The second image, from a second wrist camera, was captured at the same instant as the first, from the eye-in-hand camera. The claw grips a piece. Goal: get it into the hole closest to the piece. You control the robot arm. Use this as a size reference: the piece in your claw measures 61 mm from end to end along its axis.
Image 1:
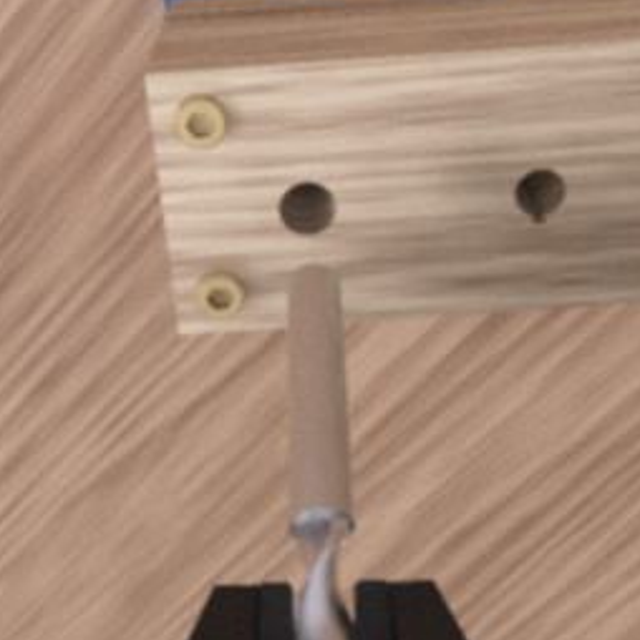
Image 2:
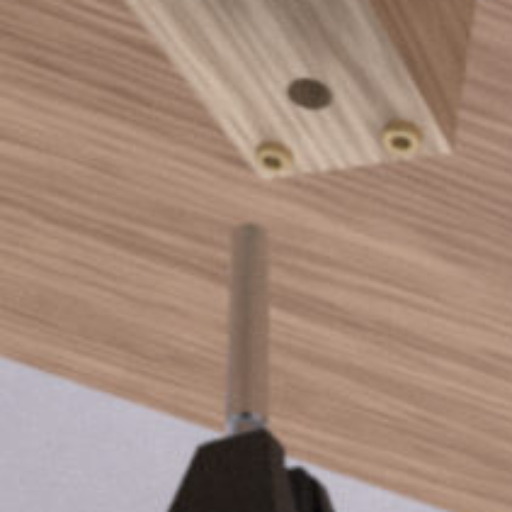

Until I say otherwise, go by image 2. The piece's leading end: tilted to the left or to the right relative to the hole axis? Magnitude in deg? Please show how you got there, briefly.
Leading end at (249, 232)
20 mm back along its center line: (248, 369)
If it were straight, that would be at (208, 372)
The difference has a component of 37.1 px to the right
At about 8.61 px/mm, that's 37.1 / 8.61 = 4.3 mm
Its rear end leans asin(4.3 / 20) = 12° that way, so its leading end points to the left
=> Left, 12°
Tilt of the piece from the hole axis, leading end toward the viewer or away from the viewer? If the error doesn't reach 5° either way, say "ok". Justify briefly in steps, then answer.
If it were straight, the piece would be seen about 58° from end-on
It's seen about 51° from end-on
Its rear end leans 58 - 51 = 7° toward the viewer, so its leading end points away from the viewer
=> Away
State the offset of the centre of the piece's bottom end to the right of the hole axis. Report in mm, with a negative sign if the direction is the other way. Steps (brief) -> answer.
Leading end at (249, 232), hole at (309, 94)
Gap along the axis ≈ 23.5 mm
Pushed straight in, it lands at (289, 98)
Its miss has a component of 17.9 px to the left
Scale that way ≈ 7.02 px/mm
Offset = 17.9 / 7.02 = 2.5 mm
=> -2.5
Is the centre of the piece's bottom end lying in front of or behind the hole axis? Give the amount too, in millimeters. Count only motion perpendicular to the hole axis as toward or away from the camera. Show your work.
Image 2: leading end at (249, 232), hole at (309, 94)
Image 1: leading end at (313, 280), hole at (307, 209)
Let g be the gap along the axis, d the offset away from image 2's camera, and s the offset to the right in image 2
s ≈ -2.6 mm
In image 2 it looks 19.2 mm out along the axis: 0.76 g + 0.65 d + 0.01 s = 19.2
In image 1 it looks 6.6 mm out along the axis: 0.41 g - 0.57 d + 0.71 s = 6.6
Solving: g = 23.5 mm, d = 2.1 mm
=> Behind, 2.1 mm
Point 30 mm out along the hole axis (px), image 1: (319, 347)
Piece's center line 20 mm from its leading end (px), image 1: (319, 453)
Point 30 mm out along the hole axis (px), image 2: (259, 273)
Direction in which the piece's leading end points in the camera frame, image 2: [0.00, -0.72, 0.69]
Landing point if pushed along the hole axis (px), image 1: (305, 182)
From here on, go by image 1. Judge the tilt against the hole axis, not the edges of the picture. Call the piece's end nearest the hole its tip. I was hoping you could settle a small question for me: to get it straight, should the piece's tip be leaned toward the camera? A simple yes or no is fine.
No
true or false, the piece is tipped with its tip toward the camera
true
